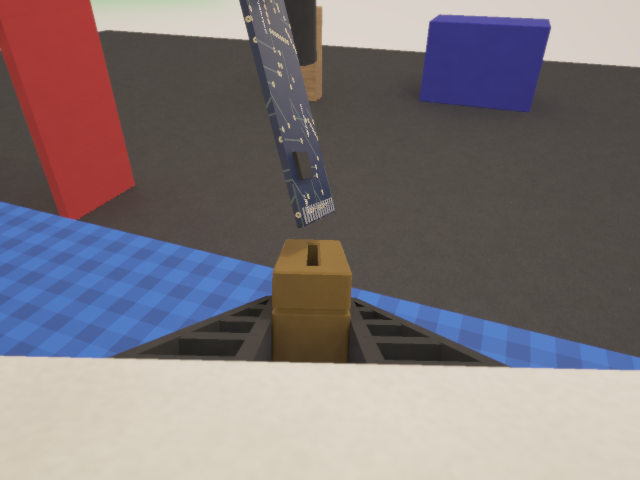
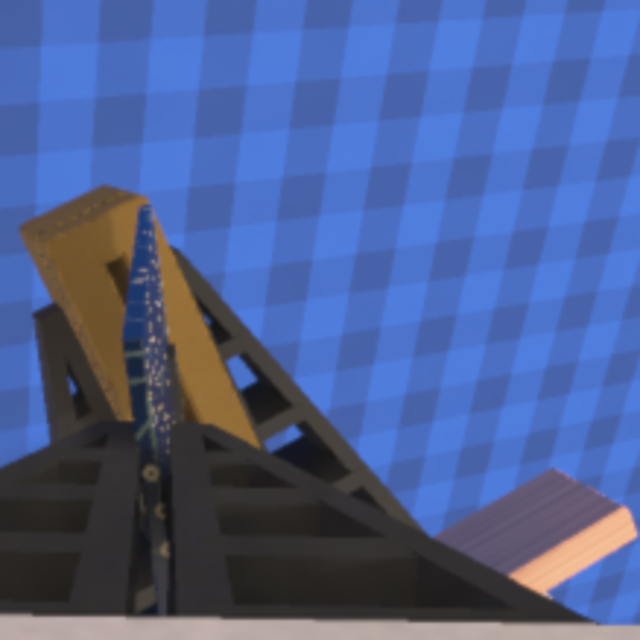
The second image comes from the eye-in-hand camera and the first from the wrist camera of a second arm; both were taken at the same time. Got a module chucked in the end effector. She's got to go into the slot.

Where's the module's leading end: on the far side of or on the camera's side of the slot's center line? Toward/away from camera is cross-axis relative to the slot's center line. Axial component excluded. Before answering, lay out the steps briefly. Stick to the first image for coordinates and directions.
The first image: tip at [318, 218], slot at [312, 252]
The second image: tip at [158, 311], slot at [158, 355]
Let g be the gap along the axis, d the offset away from the first image's camera, and s the offset to the right in the first image
s ≈ 1.3 mm
In the first image it looks 8.2 mm out along the axis: 0.98 g + 0.18 d = 8.2
In the second image it looks -3.3 mm out along the axis: 0.32 g - 0.84 d + 0.44 s = -3.3
Solving: g = 7.0 mm, d = 7.3 mm
=> Far side

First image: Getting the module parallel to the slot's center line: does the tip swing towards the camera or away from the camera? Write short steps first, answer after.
If it were straight, the module would be seen about 84° from end-on
It's seen about 86° from end-on
Its rear end leans 86 - 84 = 2° away from the camera, so its tip points towards the camera
=> Away

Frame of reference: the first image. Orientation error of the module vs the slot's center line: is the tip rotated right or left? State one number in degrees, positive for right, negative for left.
16

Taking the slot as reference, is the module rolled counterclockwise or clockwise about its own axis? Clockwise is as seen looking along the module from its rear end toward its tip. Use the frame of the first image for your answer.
Clockwise

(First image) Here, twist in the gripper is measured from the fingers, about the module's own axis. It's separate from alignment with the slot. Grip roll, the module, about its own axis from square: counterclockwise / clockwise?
Counterclockwise

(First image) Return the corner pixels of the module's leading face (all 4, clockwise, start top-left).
[297, 228], [330, 212], [335, 211], [304, 226]

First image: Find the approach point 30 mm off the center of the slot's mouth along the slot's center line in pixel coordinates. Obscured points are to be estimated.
[315, 118]

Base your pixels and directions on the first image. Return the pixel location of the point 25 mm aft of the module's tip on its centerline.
[293, 116]

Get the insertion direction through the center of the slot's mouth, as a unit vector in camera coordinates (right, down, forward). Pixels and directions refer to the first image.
[-0.03, 0.99, 0.15]

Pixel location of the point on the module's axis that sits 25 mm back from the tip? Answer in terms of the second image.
[157, 366]

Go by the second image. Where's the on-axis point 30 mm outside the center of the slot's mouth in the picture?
[227, 405]

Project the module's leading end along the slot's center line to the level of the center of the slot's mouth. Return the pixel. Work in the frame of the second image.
[145, 302]

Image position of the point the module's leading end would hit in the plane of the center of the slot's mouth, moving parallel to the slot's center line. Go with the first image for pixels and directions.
[318, 247]

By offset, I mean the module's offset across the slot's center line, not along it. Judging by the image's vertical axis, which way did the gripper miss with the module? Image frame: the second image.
Up

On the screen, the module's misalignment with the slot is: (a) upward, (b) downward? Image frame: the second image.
(a) upward

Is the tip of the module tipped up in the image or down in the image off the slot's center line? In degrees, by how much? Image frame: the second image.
4 degrees up
